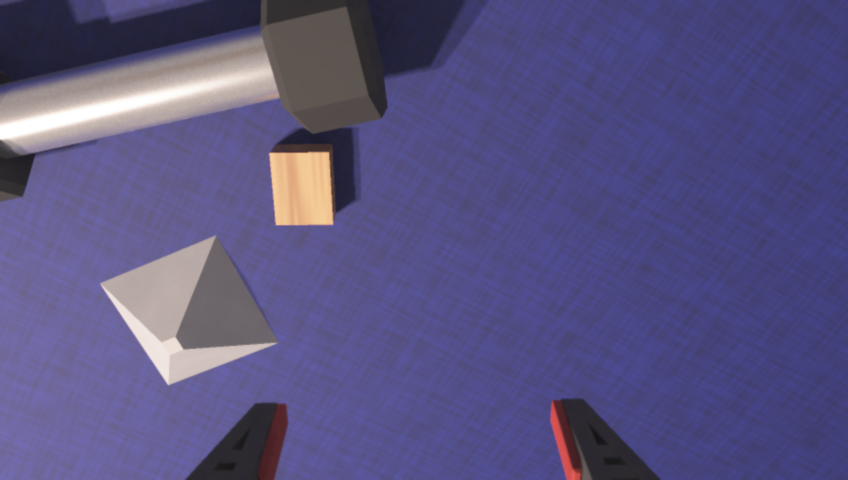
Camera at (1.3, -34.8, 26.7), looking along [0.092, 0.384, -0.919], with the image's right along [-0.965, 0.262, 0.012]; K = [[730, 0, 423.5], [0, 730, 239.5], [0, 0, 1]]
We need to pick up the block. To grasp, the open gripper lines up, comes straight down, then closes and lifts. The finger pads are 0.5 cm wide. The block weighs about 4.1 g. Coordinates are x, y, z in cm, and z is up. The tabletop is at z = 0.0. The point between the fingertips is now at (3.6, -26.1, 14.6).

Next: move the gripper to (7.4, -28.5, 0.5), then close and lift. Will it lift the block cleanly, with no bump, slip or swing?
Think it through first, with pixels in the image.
Open fingertips: (227, 152) and (371, 151)
Their height above the table: 0.5 cm
Way in: clear.
The fingers overlap it by 0.6 cm from their tips.
Width at the pads: 2.1 cm
Once gripped, the pads press on it head-on.
Weight: about 4.1 g
Center of mass: (304, 184), 1.3 cm horizontally from the middle of where it's gripped
The pads can hold that.
Answer: Yes.
